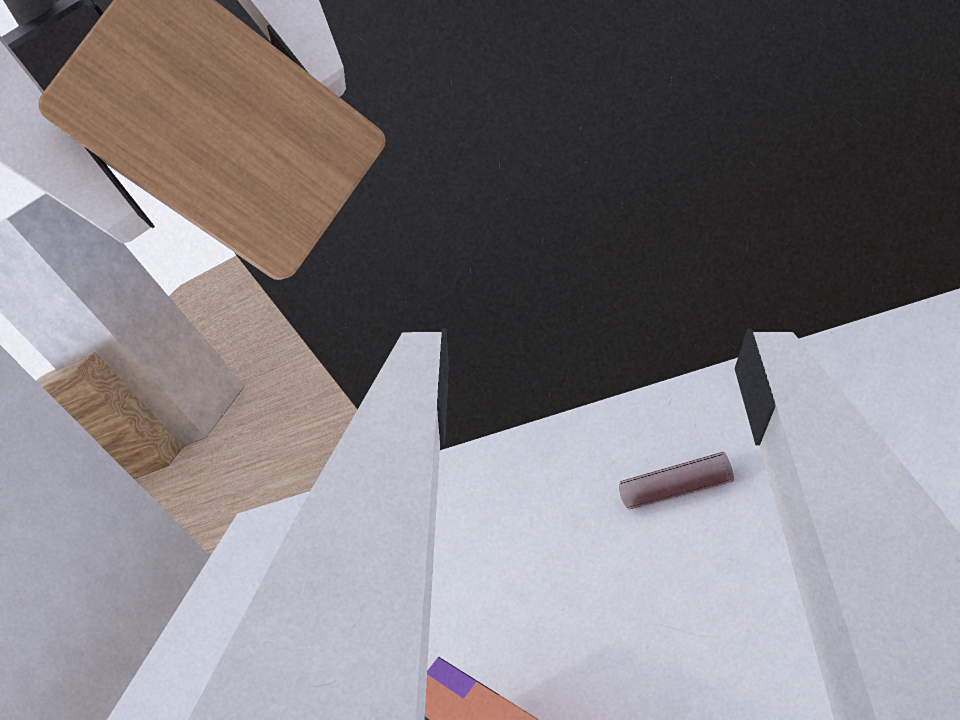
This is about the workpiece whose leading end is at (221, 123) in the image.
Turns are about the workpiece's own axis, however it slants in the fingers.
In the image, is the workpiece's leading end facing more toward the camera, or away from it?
toward
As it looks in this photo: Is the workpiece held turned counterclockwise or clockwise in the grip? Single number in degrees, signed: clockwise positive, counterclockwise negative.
-18
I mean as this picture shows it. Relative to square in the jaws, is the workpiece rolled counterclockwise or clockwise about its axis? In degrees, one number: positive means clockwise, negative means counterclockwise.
-18
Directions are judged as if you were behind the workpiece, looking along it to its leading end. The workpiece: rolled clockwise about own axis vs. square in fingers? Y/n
yes
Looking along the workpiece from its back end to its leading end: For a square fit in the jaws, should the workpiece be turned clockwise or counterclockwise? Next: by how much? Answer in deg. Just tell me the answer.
counterclockwise, 18 degrees
